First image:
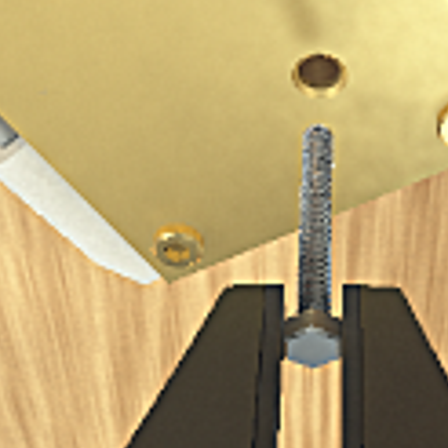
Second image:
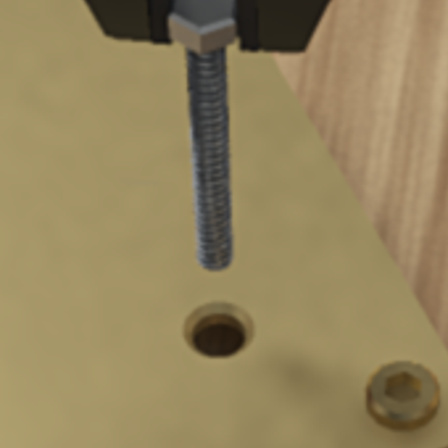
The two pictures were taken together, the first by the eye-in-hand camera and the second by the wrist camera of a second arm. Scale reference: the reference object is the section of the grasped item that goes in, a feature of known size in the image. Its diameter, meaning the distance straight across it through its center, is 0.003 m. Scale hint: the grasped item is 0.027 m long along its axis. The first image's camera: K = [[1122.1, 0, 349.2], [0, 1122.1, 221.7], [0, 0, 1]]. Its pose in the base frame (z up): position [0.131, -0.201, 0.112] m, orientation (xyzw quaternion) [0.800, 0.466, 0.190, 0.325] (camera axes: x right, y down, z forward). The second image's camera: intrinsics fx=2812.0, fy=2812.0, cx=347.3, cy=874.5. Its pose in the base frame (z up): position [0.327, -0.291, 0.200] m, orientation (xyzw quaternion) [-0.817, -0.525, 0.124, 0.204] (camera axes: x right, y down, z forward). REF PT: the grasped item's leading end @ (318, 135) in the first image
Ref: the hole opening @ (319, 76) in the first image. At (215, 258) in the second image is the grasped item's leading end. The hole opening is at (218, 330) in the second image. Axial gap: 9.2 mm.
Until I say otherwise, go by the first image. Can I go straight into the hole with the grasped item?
Yes. It's lined up and straight, so guide it straight in.
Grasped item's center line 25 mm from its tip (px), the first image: (312, 329)
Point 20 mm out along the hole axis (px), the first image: (316, 209)
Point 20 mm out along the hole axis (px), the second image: (211, 161)
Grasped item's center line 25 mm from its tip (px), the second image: (205, 26)
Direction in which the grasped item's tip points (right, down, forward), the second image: [-0.01, 0.46, 0.89]
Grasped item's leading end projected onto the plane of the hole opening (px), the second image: (218, 332)
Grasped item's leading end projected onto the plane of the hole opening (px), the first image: (319, 78)
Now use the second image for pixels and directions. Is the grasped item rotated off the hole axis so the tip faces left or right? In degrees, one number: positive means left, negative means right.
0
